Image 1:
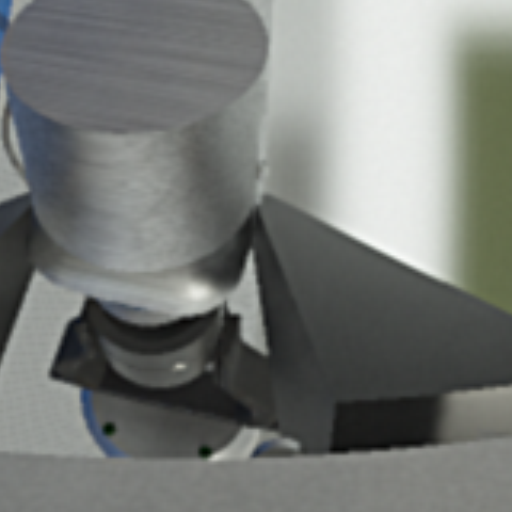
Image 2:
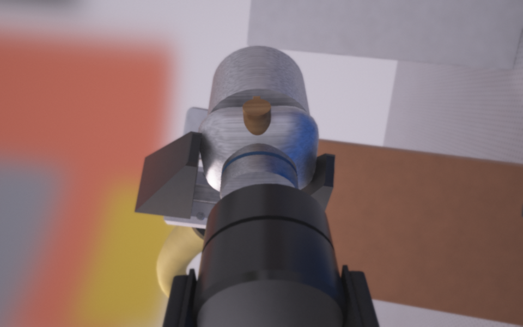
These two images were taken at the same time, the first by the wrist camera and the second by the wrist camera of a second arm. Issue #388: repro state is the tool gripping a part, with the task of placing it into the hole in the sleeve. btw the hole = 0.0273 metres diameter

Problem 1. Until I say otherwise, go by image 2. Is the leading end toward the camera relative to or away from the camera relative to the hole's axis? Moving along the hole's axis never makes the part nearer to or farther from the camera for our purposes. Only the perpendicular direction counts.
away

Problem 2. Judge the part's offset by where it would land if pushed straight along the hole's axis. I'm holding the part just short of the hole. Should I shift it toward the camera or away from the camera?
I should shift it toward the camera.

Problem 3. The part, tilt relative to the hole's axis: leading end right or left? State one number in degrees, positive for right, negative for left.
0

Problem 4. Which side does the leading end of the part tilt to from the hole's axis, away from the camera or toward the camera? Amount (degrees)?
9° away

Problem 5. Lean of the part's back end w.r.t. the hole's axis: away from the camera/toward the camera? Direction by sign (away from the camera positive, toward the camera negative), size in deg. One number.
-9
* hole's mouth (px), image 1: (153, 290)
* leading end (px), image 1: (150, 275)
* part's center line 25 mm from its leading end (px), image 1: (144, 205)
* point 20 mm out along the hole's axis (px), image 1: (145, 255)
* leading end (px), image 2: (259, 198)
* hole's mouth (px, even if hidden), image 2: (267, 230)
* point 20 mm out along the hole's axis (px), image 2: (266, 186)
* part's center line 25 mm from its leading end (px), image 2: (258, 148)
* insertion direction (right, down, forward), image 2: [0.01, 0.58, -0.81]
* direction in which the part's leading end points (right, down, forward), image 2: [0.01, 0.70, -0.71]
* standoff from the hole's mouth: 20 mm
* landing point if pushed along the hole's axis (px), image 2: (259, 242)
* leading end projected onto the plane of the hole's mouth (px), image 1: (157, 309)

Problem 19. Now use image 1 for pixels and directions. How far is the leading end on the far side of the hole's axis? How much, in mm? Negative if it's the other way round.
-5

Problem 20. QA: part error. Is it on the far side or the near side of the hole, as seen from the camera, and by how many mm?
Near side, 5 mm

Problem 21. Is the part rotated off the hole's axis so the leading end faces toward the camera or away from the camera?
toward
